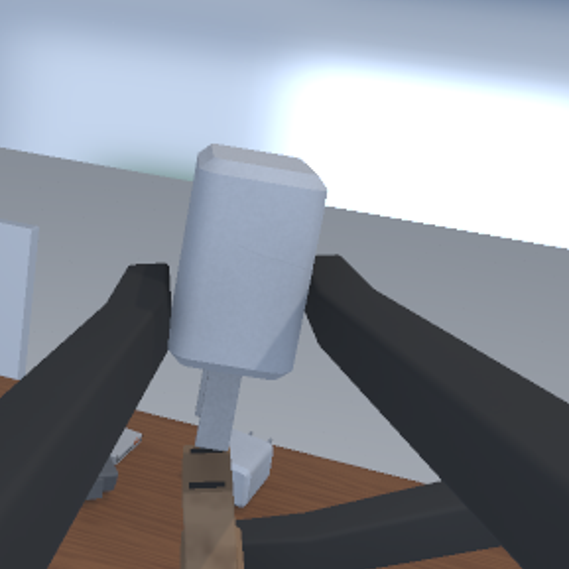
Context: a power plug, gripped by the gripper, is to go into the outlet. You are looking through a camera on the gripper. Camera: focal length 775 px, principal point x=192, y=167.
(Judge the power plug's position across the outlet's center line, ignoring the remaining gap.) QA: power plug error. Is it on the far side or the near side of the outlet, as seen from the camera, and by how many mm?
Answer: Far side, 1.5 mm
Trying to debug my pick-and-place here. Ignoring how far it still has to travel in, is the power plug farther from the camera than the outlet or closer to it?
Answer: Farther
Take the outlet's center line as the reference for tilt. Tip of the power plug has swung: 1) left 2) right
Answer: 1
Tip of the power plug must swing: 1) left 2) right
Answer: 2
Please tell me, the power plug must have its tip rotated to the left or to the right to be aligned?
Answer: To the right.
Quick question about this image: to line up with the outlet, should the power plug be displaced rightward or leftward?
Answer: It should be displaced leftward.
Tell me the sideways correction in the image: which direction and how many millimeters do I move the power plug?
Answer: Left, 1.1 mm
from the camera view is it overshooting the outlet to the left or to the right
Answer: to the right
